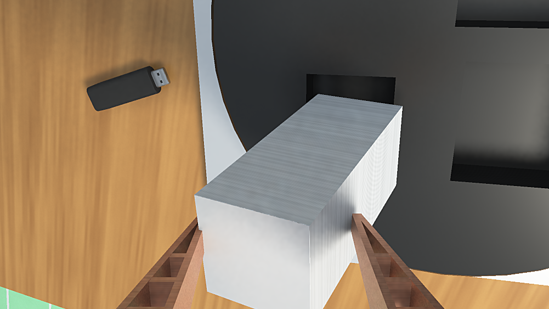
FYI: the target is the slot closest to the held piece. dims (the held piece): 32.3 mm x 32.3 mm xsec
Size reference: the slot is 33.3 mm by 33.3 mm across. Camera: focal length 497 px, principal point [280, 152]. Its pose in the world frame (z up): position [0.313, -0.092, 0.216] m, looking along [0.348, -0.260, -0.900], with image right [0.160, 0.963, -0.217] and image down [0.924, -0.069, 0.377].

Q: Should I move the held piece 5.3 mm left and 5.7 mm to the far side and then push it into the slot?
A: Not yet. That move goes the wrong way. Tilt the held piece's back end 13.9° right and 7.5° to the near side, pivoting on its tip. Move the held piece 5.3 mm left and 5.7 mm to the near side. Then guide it straight in.
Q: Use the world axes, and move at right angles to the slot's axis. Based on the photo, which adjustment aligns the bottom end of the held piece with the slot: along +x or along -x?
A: -x
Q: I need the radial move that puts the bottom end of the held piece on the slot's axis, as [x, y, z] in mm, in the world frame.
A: [-7.1, -3.0, 0.0]
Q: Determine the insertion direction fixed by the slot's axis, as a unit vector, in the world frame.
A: [0.00, 0.00, -1.00]
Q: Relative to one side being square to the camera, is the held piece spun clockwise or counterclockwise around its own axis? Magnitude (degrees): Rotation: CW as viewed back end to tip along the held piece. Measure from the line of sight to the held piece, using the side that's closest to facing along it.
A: counterclockwise, 33.8°
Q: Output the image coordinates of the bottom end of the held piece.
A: [357, 139]
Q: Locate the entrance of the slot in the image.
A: [348, 117]
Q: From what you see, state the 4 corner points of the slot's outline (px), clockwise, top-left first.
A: [306, 73], [395, 77], [389, 160], [305, 154]
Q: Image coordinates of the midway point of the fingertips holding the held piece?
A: [280, 222]
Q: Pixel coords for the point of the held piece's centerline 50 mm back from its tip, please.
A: [300, 205]
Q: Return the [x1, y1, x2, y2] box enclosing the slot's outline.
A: [305, 73, 395, 160]
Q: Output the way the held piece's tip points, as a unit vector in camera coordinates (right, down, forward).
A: [0.46, -0.42, 0.78]
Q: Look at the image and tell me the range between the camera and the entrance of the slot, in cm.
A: 19.5 cm
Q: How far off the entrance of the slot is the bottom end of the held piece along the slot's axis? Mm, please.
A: 5.6 mm
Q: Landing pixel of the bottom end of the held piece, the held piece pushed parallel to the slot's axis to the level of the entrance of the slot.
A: [358, 134]
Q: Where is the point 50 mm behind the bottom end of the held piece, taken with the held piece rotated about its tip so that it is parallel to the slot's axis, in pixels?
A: [343, 200]
